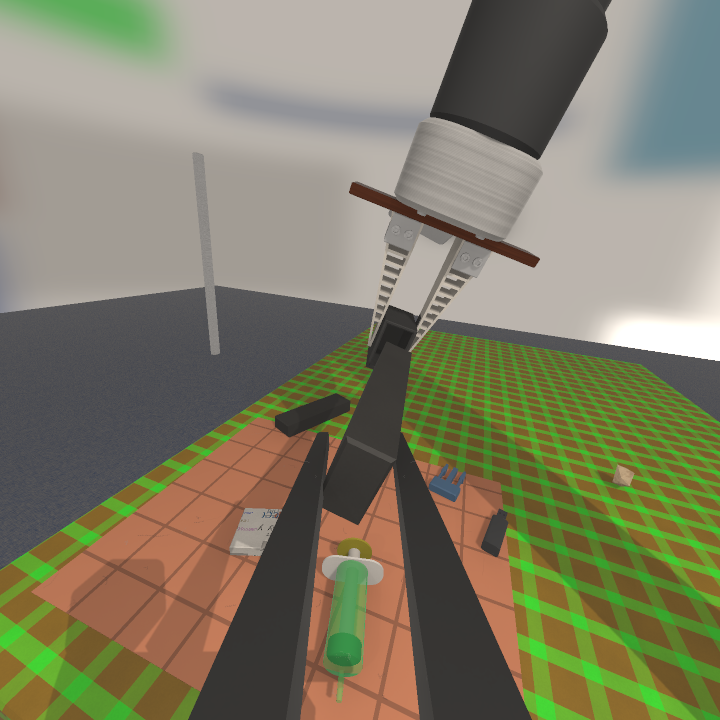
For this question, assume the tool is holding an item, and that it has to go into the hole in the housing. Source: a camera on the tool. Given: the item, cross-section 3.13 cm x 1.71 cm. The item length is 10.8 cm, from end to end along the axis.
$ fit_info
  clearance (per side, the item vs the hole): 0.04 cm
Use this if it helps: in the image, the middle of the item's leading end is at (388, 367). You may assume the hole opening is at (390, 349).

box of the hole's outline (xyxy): [370, 324, 412, 373]
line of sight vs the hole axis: 23°
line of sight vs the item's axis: 22°
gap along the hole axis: 17.5 mm
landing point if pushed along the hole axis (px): (388, 356)
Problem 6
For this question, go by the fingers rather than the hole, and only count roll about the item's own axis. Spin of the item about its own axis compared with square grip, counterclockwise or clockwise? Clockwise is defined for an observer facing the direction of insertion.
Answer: clockwise
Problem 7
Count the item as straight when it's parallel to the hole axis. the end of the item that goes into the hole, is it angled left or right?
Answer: right
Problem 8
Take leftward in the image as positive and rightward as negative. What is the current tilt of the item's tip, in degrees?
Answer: -7°
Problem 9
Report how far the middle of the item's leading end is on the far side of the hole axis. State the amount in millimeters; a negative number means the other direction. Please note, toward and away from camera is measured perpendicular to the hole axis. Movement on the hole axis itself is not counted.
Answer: 4.7
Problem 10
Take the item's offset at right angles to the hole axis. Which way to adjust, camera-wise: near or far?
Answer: Near.
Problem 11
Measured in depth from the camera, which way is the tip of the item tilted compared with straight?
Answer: Away from the camera
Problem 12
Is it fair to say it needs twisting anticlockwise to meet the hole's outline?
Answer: Yes
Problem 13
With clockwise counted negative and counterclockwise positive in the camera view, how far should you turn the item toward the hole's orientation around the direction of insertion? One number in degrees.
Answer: +2°
